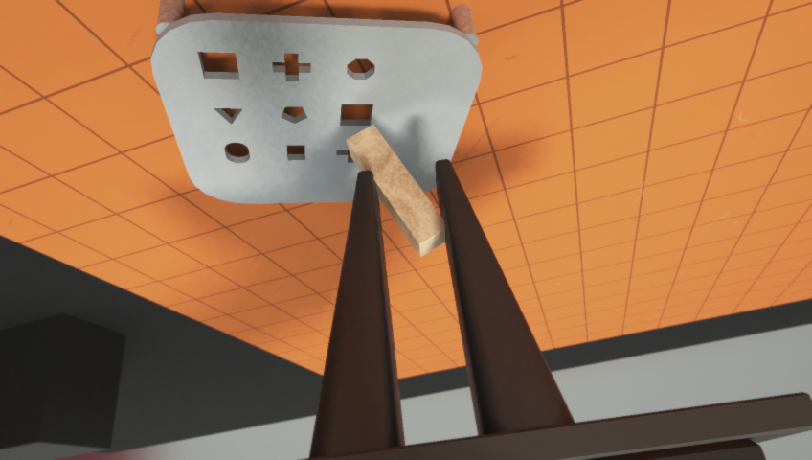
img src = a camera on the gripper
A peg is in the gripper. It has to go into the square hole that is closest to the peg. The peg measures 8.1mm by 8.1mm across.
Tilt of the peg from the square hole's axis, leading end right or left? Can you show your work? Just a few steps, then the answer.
Leading end at [361, 140]
30 mm back along its center line: [424, 228]
If it were straight, that would be at [371, 242]
The difference has a component of 54.7 px right
At about 4.21 px/mm, that's 54.7 / 4.21 = 13.0 mm
Its back end leans asin(13.0 / 30) = 26° that way, so its leading end points left
Answer: Left
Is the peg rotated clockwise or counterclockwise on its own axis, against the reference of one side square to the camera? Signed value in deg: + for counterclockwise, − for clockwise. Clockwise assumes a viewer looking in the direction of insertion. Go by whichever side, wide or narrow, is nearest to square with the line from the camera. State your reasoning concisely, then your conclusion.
Across its leading end, its midline runs from [348, 147] to [374, 132]
Square to the camera, that would run from [348, 149] to [374, 131]
So it's rolled about 13° clockwise
Answer: -13
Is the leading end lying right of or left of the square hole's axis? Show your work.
Leading end at [361, 140], square hole at [356, 115]
Gap along the axis ≈ 8.7 mm
Pushed straight in, it lands at [359, 114]
Its miss has a component of 2.7 px right
Scale that way ≈ 3.74 px/mm
Offset = 2.7 / 3.74 = 0.7 mm
Answer: Right
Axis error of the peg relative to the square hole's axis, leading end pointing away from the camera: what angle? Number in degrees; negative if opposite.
-3
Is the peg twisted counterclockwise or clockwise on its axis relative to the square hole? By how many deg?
13° counterclockwise
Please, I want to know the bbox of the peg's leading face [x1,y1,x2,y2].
[345, 123, 376, 156]
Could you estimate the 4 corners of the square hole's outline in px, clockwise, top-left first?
[341, 104], [373, 104], [370, 125], [340, 125]
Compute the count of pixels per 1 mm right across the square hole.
3.7
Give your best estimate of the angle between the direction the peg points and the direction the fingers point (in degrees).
26
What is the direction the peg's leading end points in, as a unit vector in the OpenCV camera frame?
[-0.53, -0.76, 0.36]
